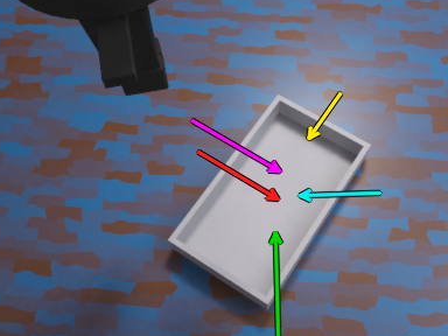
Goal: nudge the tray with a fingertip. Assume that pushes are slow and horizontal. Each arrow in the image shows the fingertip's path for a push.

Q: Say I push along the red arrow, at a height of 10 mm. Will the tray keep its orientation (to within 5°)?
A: Yes.
